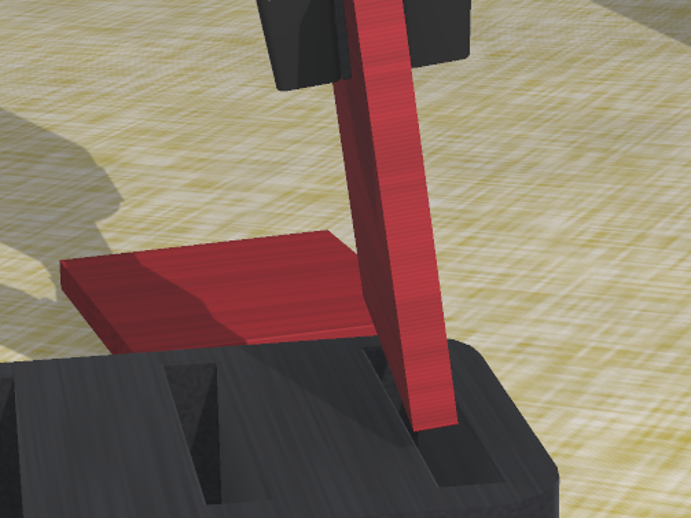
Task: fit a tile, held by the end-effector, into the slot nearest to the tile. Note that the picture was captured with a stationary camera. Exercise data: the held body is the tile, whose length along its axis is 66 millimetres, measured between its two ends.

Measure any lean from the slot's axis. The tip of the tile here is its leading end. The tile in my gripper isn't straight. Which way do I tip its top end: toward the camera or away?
Away from the camera.
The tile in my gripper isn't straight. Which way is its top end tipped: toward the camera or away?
Toward the camera.
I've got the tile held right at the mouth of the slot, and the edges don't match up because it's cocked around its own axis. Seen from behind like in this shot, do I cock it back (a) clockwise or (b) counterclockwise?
b
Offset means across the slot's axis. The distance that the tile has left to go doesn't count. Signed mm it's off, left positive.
2.9 mm
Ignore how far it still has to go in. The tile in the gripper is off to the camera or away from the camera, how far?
Away from the camera, 8.1 mm.
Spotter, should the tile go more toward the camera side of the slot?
Yes
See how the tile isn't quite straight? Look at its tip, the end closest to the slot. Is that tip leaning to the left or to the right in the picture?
Right
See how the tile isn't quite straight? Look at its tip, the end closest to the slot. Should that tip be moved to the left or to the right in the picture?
Left
